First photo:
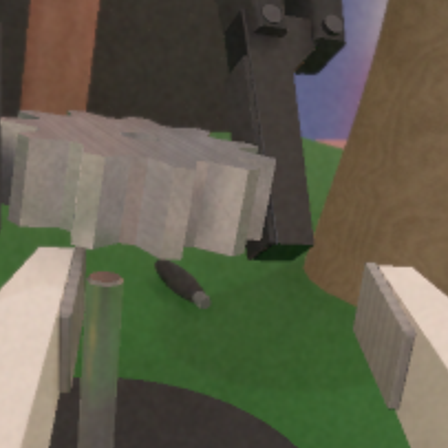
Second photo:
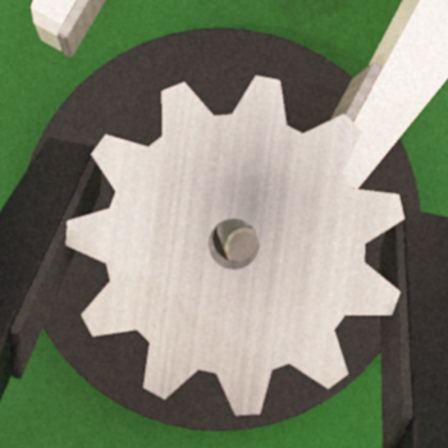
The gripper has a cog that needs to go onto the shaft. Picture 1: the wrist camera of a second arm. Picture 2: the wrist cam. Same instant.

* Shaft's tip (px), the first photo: (105, 276)
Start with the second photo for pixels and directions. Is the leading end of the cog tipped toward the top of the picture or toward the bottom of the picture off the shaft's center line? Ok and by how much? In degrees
2 deg down
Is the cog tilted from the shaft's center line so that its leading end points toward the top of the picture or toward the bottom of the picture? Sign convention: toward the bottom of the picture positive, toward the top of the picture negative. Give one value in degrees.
2
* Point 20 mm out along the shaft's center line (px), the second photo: (253, 261)
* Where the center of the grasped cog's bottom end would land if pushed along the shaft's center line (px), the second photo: (231, 231)
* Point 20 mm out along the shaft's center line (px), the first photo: (111, 174)
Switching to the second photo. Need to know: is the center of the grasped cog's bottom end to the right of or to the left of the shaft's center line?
Left
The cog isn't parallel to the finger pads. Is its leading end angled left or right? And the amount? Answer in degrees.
0 deg
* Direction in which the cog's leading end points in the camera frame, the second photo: [0.07, 0.02, 1.00]
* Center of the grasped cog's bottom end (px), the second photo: (235, 238)
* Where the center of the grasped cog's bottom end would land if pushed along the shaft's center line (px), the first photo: (123, 280)
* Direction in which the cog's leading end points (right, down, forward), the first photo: [-0.16, 0.96, 0.25]
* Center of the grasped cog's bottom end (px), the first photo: (128, 214)
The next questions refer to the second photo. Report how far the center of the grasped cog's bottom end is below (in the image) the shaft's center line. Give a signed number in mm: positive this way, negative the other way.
-3.0
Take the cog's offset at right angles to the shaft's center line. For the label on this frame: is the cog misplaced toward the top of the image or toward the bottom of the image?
Top
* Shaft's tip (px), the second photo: (245, 248)
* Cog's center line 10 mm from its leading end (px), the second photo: (234, 242)
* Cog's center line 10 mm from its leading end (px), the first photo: (136, 161)
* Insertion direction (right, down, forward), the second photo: [0.00, -0.02, 1.00]
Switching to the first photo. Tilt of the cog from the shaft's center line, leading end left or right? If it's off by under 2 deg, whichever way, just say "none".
Left
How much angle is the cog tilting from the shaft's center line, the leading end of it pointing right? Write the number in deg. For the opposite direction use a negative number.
-5
